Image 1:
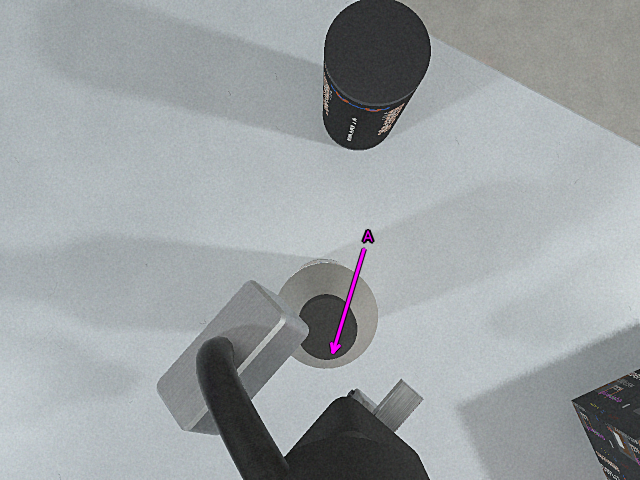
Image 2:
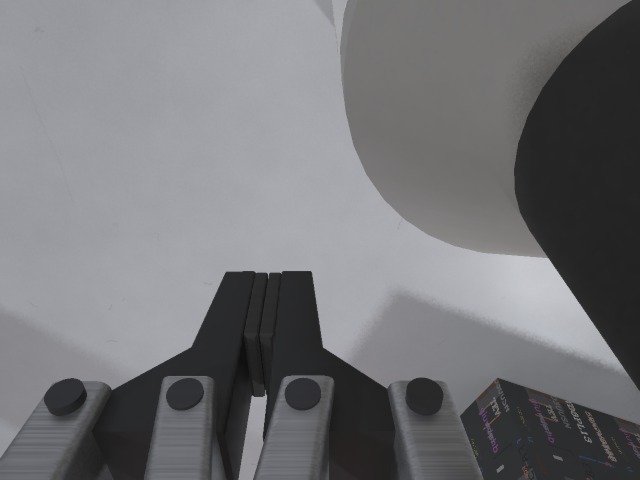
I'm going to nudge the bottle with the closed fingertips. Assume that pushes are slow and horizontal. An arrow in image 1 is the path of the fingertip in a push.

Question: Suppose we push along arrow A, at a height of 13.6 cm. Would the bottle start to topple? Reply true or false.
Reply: true
